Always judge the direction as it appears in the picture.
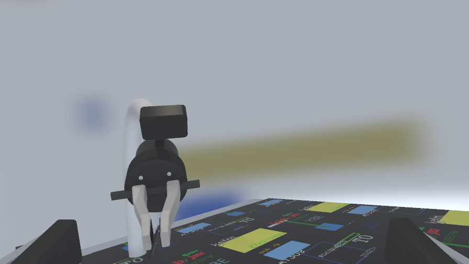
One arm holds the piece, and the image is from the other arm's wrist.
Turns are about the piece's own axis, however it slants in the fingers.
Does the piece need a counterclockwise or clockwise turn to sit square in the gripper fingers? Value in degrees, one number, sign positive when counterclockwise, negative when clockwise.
+21
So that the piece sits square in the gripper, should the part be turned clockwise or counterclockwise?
counterclockwise
